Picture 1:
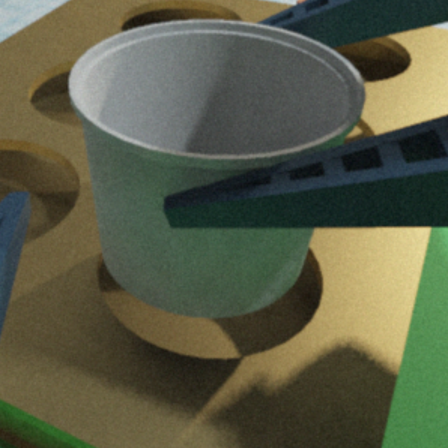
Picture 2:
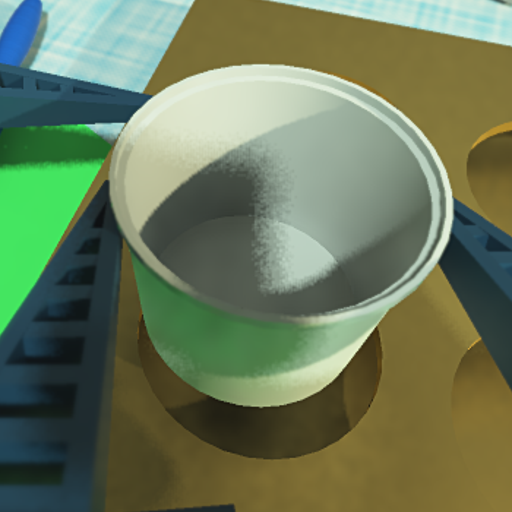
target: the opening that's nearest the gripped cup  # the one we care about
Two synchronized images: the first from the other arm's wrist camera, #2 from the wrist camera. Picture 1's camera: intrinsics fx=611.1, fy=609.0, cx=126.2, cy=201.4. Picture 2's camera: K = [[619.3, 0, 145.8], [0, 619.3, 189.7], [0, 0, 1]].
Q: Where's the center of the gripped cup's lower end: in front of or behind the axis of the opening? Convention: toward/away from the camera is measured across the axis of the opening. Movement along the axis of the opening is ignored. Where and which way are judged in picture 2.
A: behind

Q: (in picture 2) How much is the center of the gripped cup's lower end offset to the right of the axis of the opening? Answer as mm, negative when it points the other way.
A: -3.4

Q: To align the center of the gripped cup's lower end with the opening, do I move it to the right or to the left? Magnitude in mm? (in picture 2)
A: 3.4 mm right

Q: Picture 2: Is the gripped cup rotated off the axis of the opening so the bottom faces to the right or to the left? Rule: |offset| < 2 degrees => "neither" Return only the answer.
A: neither
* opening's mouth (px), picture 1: (208, 267)
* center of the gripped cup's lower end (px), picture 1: (201, 241)
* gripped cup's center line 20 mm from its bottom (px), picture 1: (206, 173)
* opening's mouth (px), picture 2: (257, 333)
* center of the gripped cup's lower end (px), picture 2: (249, 300)
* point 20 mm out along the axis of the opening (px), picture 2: (269, 289)
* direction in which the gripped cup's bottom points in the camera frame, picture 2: [0.02, 0.64, 0.77]
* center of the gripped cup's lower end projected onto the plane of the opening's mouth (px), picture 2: (244, 324)
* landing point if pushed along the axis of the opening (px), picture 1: (198, 274)

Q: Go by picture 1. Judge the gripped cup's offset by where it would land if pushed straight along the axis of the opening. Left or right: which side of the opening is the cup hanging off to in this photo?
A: left

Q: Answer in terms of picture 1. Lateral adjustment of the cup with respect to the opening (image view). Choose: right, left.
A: Right
